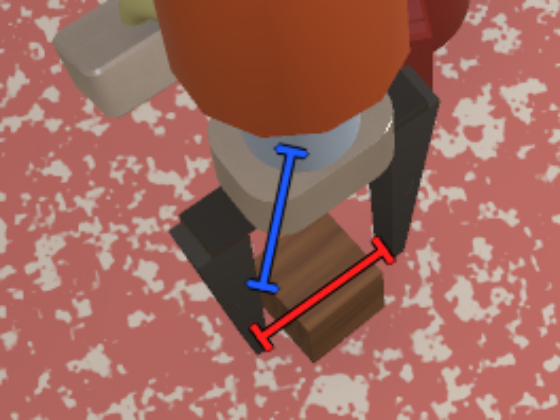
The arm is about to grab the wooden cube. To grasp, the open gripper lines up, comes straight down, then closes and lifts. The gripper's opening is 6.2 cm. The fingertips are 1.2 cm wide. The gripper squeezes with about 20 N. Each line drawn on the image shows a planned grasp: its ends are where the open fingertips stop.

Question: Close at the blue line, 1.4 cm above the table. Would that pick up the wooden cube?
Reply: No
